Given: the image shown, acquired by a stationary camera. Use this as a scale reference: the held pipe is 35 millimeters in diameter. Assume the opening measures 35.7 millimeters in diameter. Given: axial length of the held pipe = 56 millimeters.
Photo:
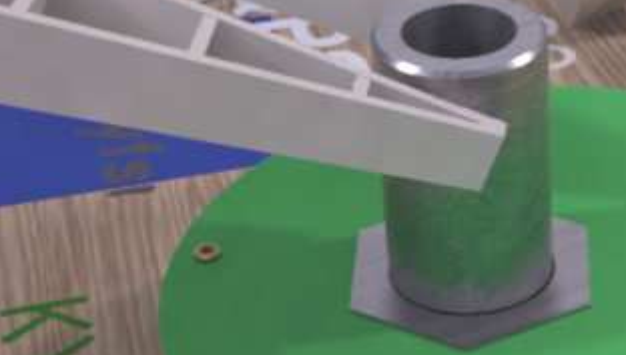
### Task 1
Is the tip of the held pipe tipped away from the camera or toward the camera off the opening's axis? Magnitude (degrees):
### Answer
0 deg

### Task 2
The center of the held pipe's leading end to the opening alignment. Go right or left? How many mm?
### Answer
right, 0.1 mm

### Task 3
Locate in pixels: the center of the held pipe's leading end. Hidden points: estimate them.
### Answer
[471, 264]

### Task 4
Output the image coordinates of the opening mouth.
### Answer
[471, 266]

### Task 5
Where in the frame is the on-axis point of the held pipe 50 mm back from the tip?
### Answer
[460, 58]

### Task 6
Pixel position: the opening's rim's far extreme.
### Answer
[469, 220]

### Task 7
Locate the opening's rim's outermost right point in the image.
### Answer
[555, 262]

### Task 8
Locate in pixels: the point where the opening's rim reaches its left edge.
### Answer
[388, 270]

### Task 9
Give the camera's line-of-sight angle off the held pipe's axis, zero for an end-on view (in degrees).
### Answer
55 deg

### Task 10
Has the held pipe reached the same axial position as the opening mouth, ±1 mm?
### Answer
yes

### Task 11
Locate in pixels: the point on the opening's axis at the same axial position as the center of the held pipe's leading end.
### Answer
[471, 265]

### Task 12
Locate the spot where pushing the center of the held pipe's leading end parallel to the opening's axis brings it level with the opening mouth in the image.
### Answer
[471, 265]
